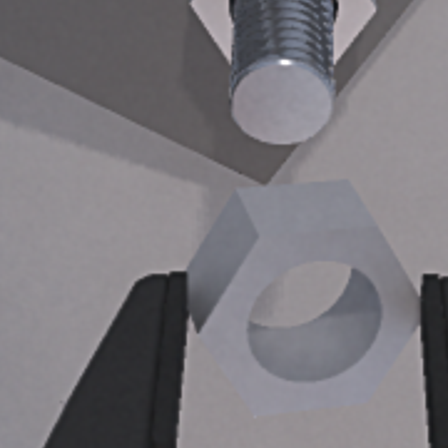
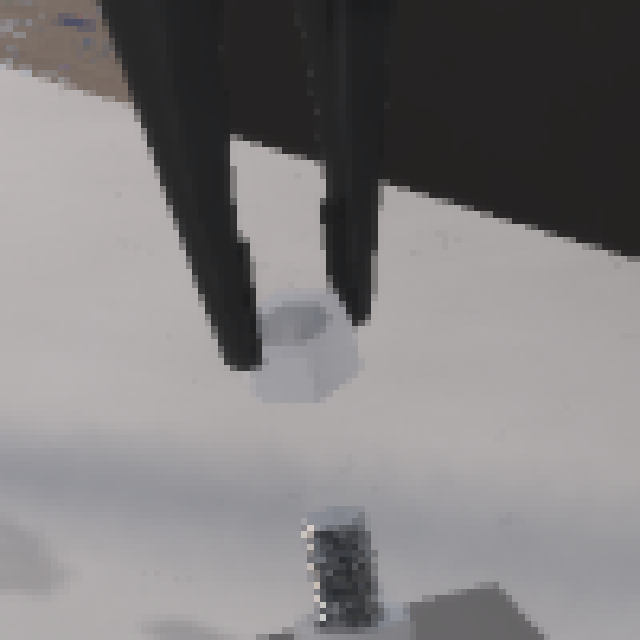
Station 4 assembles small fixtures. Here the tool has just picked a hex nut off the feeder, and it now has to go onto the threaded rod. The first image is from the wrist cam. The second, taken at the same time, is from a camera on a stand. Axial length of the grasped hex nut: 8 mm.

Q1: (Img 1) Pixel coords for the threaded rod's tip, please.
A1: [281, 104]
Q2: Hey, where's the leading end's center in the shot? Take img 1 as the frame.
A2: [288, 270]
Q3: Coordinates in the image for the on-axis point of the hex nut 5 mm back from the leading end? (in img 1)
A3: [303, 300]
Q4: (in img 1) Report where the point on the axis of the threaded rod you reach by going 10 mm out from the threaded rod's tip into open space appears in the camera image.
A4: [280, 172]
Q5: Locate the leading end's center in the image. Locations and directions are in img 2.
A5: [303, 371]
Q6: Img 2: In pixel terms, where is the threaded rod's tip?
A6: [333, 515]
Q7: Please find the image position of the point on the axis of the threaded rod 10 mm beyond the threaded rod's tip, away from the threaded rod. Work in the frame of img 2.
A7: [322, 451]
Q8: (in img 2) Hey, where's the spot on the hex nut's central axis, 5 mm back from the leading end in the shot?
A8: [296, 343]
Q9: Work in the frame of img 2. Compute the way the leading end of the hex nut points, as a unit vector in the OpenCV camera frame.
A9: [0.19, 0.77, 0.61]
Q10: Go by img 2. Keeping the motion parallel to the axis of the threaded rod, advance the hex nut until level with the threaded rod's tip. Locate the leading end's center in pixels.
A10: [328, 516]
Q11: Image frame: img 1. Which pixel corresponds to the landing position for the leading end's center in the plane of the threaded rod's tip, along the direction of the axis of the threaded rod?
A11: [290, 106]
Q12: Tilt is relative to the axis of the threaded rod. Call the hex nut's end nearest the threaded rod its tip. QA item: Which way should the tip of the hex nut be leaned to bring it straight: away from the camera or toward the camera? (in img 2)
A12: The tip should be leaned 19° toward the camera.
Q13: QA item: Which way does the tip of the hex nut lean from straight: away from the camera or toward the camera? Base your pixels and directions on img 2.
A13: The tip leans 19° away from the camera.
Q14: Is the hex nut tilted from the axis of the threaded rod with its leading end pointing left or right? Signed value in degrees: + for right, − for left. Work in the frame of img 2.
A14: 3
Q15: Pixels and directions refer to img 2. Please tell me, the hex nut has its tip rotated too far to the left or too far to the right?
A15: Too far to the right.
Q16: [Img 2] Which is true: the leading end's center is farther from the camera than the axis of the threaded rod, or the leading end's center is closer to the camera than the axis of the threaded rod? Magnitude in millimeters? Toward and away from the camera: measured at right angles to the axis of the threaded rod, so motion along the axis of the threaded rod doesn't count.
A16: 0.4 mm closer
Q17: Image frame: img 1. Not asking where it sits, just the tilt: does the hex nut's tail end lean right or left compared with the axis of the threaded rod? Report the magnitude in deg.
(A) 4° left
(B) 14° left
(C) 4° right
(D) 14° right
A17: D
